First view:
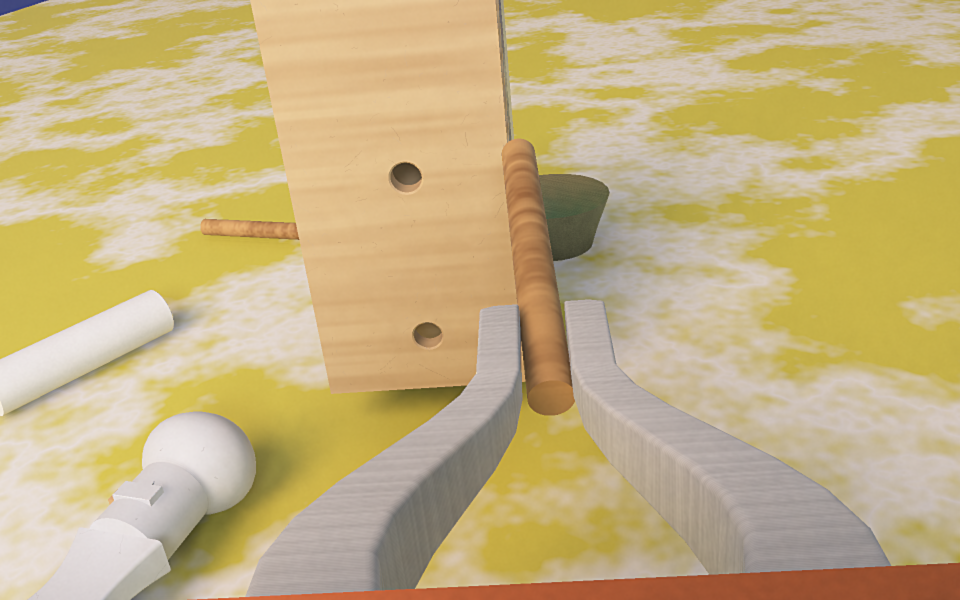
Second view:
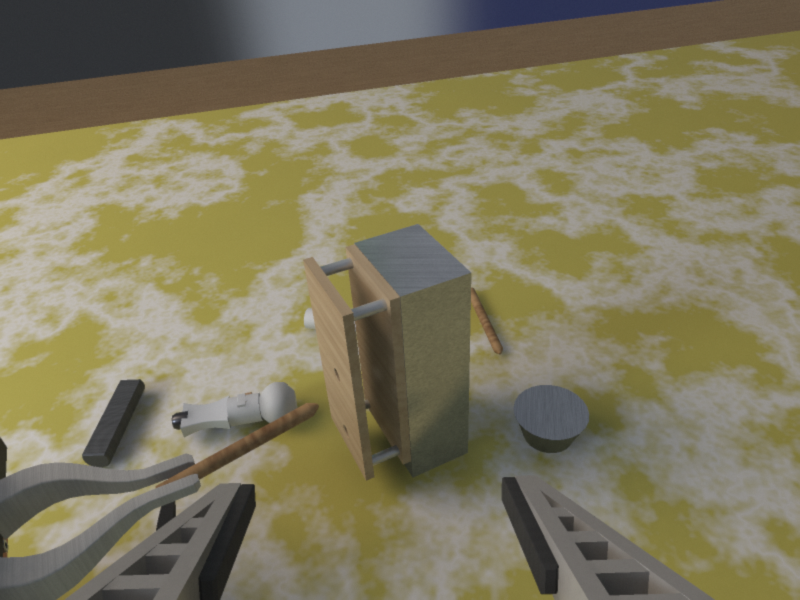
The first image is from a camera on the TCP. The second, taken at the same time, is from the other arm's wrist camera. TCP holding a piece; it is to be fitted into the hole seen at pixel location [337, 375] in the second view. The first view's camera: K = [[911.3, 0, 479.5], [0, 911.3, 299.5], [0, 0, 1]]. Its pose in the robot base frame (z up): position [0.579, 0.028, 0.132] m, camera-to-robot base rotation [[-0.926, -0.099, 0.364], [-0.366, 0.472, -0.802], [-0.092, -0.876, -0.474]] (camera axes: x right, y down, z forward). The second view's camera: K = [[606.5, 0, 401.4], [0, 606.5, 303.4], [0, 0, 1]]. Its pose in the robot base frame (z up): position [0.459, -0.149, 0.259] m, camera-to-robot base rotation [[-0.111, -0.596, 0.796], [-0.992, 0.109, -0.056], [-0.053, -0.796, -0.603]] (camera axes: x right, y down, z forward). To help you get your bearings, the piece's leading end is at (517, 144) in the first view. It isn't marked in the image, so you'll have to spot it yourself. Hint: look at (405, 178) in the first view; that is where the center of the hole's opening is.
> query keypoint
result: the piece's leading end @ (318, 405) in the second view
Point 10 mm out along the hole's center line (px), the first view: (401, 196)
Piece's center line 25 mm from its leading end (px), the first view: (526, 215)
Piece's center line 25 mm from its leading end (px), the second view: (262, 435)
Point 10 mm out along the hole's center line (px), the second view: (316, 383)
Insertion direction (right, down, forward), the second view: [0.89, -0.31, 0.33]
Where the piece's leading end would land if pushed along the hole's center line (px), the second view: (354, 390)
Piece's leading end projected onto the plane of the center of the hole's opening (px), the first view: (516, 117)
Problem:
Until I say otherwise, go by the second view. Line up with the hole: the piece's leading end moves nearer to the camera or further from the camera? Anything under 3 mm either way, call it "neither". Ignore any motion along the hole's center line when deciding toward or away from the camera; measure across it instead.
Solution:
Further
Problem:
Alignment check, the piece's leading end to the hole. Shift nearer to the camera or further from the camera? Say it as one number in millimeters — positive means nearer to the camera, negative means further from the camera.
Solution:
-25
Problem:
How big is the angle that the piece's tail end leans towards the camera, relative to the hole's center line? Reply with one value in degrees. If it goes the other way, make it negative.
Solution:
-5
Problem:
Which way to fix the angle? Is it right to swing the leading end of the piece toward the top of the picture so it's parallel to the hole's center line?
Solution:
No
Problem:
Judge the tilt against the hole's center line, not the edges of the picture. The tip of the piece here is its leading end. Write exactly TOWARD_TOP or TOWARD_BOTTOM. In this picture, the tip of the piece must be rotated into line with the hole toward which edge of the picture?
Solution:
TOWARD_BOTTOM
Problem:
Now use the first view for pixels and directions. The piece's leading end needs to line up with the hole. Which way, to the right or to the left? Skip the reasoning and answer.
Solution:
Left
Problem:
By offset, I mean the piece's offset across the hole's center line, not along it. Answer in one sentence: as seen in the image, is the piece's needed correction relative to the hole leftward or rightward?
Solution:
Its needed correction is leftward.
